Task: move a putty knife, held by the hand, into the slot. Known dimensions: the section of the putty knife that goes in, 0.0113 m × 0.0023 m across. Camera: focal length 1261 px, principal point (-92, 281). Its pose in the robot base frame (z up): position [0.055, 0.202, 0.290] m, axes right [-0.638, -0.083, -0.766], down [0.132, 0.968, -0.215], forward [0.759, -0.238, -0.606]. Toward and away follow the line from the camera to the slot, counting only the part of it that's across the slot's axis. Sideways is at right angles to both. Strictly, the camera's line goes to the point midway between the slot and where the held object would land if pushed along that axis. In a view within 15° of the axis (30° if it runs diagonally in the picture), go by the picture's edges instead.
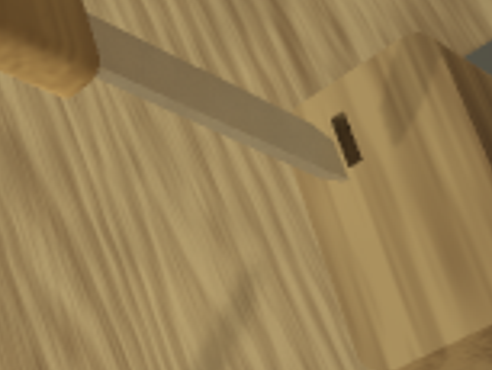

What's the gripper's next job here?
Move the putty knife 4.4 mm toward the top of the picture and 9.6 mm away from the viewer. Then push it straight in.
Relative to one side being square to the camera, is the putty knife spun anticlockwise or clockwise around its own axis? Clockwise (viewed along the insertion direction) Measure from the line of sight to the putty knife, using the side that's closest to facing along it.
Clockwise
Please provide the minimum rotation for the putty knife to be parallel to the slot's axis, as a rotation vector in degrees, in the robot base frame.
[1, 1, 0]
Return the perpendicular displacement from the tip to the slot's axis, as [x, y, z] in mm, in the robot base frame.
[5.4, -9.1, 0.0]
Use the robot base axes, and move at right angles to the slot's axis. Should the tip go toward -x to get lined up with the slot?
No
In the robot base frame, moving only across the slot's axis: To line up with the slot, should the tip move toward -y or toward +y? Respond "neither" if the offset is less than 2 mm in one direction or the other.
-y
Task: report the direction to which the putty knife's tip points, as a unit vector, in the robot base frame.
[0.01, -0.02, -1.00]
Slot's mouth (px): (346, 139)
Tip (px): (338, 161)
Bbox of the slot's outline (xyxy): [330, 110, 362, 168]
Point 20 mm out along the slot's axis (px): (288, 109)
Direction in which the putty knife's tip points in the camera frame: [0.76, 0.20, 0.62]
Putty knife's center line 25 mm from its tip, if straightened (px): (260, 123)
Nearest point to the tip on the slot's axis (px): (313, 122)
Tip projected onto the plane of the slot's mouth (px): (370, 177)
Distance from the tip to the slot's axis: 10.6 mm
